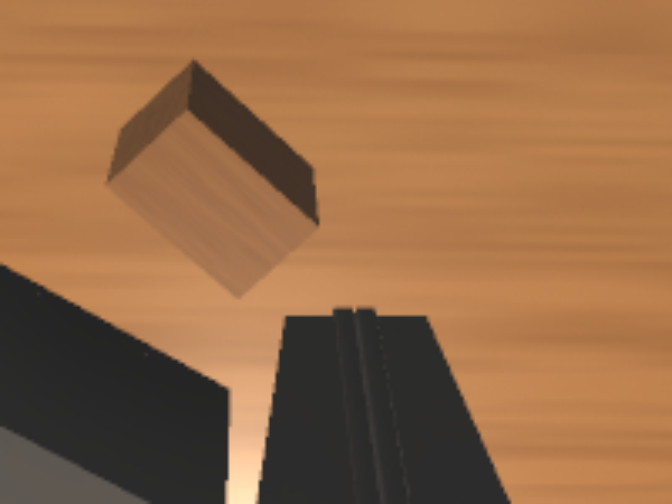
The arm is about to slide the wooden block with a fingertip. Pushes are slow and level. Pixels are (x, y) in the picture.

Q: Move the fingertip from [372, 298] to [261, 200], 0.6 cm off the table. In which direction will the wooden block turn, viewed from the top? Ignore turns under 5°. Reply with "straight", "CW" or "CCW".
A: straight
